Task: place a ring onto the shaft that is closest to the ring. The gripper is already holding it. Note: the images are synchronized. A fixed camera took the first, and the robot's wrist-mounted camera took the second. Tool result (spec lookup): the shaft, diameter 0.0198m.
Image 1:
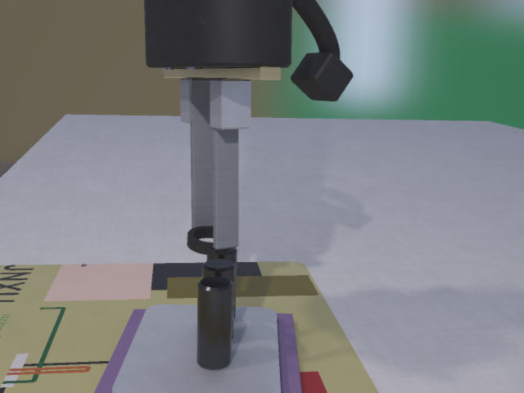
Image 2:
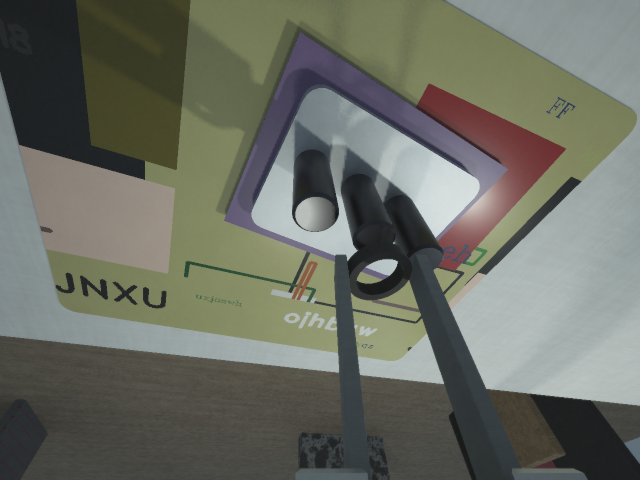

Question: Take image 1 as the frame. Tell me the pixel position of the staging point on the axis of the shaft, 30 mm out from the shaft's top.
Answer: [220, 215]

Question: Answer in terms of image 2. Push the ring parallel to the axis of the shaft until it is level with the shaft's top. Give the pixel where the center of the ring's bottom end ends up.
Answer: [369, 249]

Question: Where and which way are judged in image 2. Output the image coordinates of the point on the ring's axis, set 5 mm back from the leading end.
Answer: [378, 274]

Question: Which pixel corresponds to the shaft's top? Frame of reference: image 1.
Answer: [219, 263]

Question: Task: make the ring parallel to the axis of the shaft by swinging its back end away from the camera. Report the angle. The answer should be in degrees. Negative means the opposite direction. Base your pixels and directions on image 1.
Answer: 6

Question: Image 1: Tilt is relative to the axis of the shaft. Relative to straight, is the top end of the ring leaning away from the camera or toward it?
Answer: It leans 6 degrees toward the camera.

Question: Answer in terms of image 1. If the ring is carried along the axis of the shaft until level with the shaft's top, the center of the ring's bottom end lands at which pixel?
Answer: [209, 263]

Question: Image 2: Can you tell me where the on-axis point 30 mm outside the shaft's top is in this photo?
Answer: [391, 290]

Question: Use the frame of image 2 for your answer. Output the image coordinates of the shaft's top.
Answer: [374, 239]

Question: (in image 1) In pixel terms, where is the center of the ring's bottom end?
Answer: [209, 245]

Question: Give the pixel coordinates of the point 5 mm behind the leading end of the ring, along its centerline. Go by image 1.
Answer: [210, 237]

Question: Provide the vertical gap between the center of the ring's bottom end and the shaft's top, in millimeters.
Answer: 11.6

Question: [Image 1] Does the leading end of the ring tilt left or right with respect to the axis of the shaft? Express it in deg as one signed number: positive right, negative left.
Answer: -3

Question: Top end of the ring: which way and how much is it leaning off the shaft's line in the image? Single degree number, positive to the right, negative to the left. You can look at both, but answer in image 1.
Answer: 3°

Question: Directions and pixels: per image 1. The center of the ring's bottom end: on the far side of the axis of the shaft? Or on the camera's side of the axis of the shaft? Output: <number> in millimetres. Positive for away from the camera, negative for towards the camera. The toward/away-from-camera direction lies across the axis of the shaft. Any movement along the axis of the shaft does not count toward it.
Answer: -0.8

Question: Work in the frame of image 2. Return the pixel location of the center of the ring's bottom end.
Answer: [374, 266]

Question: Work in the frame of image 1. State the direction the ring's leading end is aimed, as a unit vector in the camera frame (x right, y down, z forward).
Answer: [-0.10, 0.94, 0.33]
